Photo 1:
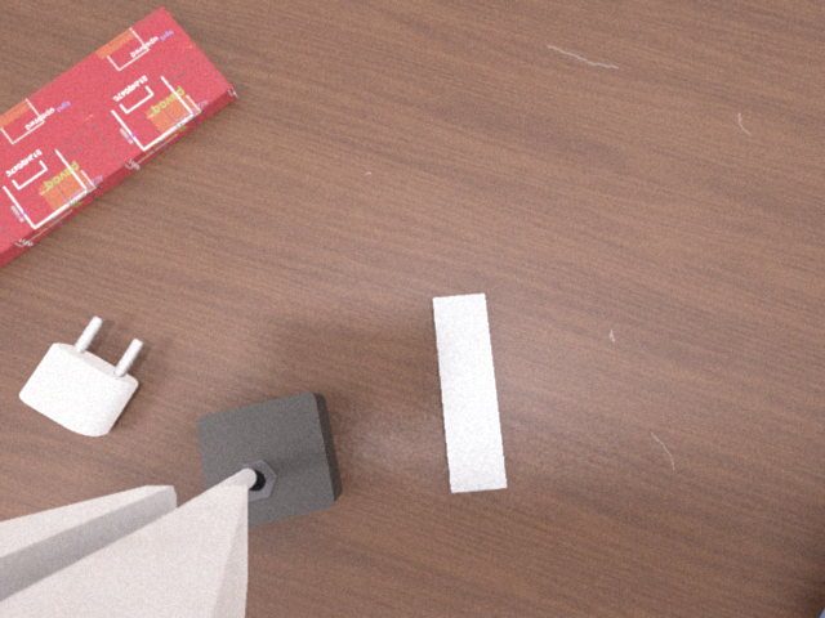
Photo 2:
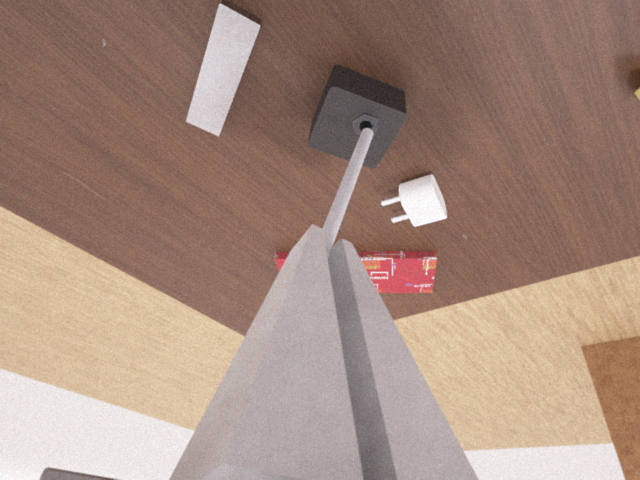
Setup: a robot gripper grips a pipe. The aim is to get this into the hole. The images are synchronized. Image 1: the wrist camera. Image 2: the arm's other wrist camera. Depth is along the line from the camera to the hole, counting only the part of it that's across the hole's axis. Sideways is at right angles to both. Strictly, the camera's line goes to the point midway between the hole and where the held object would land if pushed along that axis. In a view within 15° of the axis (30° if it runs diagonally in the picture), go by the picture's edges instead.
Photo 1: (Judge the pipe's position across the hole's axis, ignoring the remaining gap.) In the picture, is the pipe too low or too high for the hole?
It's too high in the picture.

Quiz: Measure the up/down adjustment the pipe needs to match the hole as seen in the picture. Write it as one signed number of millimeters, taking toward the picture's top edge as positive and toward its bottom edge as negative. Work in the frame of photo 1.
-2.1 mm

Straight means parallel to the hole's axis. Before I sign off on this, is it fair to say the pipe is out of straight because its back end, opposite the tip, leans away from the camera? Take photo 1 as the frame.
No

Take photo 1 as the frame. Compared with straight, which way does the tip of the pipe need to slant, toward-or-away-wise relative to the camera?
Toward the camera

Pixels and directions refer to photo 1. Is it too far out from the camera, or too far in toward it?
Too far out from the camera, 1.5 mm.

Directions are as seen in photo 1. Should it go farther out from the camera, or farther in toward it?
Farther in toward the camera, 1.5 mm.
